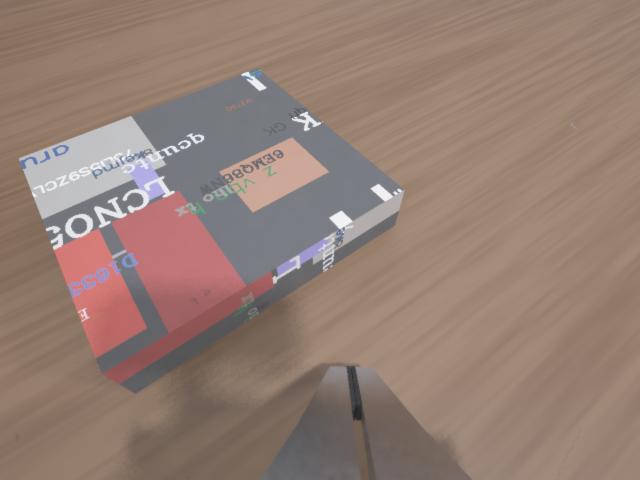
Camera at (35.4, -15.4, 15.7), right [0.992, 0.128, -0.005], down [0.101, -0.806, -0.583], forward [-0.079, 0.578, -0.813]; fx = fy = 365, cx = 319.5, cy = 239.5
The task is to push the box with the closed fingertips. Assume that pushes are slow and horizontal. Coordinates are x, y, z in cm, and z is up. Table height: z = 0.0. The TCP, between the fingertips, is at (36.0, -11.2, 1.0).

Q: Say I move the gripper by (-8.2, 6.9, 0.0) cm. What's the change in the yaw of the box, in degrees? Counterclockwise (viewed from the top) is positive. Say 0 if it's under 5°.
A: -14
